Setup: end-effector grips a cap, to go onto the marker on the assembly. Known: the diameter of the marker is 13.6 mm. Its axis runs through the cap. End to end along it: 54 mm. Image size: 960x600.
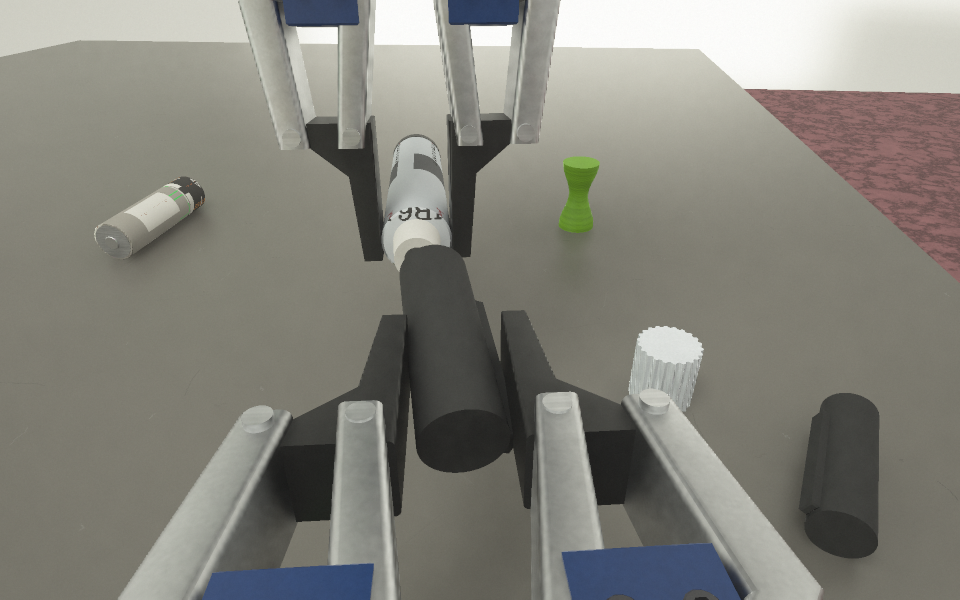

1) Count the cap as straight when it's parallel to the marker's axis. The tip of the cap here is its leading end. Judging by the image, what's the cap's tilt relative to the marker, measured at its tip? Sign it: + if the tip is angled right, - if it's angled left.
-4°

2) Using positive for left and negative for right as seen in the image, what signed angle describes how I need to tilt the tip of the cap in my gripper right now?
-4°

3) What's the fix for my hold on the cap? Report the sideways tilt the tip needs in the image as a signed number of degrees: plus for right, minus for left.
4°

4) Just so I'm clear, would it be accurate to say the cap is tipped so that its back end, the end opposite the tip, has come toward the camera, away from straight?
No

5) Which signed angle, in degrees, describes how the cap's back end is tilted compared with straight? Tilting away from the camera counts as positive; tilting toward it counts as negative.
+9°

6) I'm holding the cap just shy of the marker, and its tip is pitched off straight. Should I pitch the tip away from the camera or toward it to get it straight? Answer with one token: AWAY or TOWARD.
AWAY

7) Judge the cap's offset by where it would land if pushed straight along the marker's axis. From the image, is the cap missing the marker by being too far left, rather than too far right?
No

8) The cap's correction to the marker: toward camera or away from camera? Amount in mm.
Away from camera, 1.1 mm.

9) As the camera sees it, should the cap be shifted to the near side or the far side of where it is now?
the far side

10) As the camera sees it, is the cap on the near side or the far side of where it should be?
the near side
